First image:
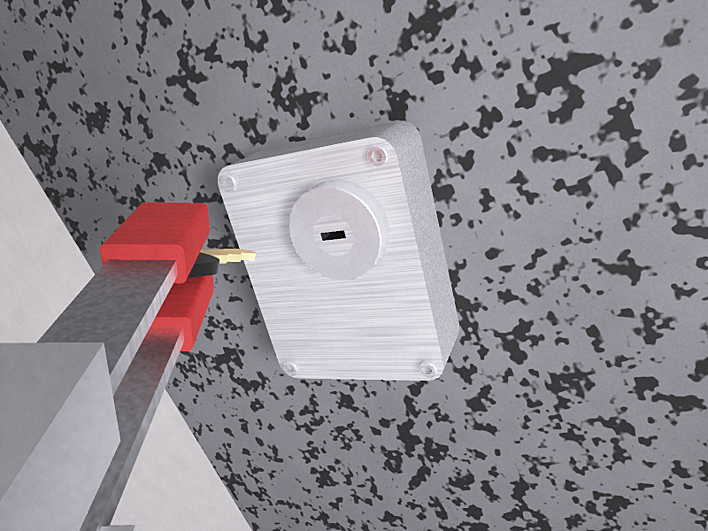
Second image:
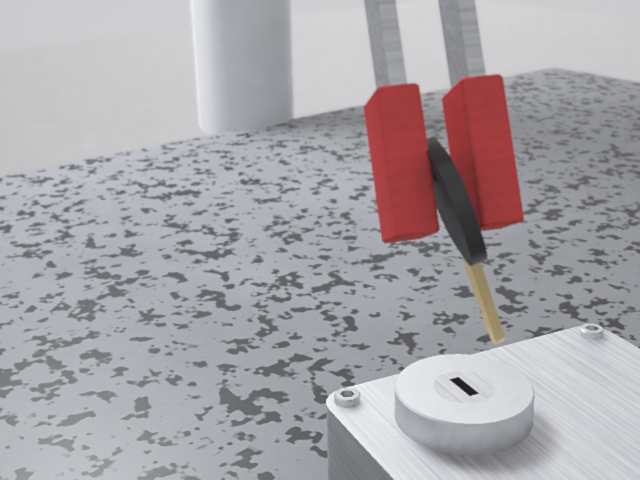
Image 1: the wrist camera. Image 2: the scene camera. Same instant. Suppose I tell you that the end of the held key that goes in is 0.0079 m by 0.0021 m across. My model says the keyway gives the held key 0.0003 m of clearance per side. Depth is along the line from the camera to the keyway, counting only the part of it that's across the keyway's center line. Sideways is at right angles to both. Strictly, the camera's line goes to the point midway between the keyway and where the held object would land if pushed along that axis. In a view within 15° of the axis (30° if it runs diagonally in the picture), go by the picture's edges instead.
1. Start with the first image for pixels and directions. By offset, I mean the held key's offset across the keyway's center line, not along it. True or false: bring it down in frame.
True
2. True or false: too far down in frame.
False
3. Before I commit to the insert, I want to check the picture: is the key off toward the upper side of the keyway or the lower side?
It's off toward the upper side in the picture.
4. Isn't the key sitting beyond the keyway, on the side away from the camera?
Yes
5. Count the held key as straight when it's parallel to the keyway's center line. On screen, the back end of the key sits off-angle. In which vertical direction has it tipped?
Up
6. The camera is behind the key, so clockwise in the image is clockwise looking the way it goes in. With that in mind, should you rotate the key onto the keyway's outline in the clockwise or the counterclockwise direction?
Rotate it in the counterclockwise direction.
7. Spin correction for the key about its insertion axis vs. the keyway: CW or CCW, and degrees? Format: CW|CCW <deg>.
CCW 17
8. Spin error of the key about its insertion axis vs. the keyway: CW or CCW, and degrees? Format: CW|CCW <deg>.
CW 17
